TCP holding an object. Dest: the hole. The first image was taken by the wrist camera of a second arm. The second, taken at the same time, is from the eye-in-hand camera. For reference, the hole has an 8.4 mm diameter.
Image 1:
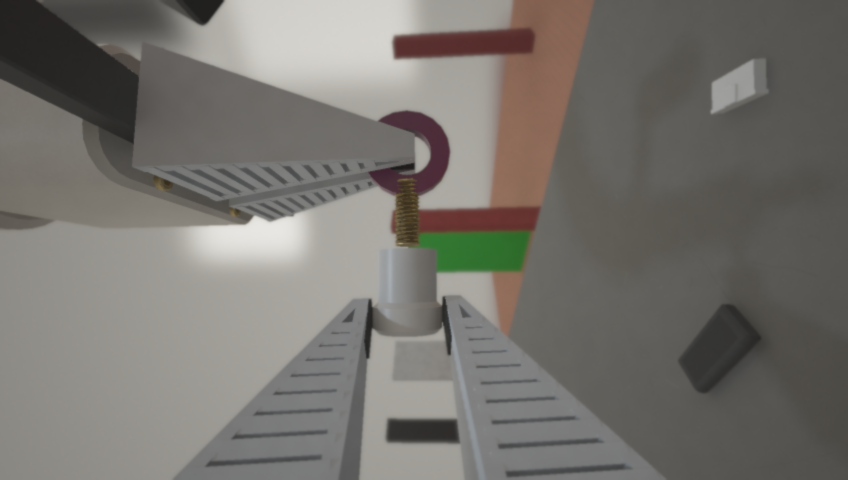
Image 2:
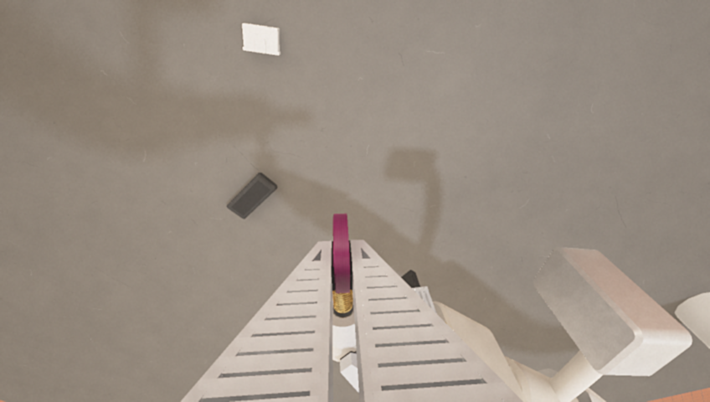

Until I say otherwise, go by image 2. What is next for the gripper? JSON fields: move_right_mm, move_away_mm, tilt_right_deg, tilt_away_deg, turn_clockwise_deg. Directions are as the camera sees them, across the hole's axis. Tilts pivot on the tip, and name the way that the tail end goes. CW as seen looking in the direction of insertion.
{"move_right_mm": 0.0, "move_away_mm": 0.0, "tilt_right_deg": 0, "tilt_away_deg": 0, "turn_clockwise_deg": 0}
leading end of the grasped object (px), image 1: [407, 245]
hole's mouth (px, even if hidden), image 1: [407, 250]
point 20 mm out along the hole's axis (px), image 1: [407, 186]
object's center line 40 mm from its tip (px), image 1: [406, 120]
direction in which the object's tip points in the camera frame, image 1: [0.01, 0.99, -0.12]
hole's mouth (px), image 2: [343, 307]
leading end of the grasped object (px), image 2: [343, 304]
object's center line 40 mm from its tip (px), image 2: [340, 227]
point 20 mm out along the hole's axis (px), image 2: [342, 273]
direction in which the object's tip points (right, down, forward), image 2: [0.00, 0.84, 0.55]
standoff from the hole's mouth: 2 mm
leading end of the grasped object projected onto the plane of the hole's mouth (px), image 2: [343, 307]
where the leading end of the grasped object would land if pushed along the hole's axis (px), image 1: [407, 250]
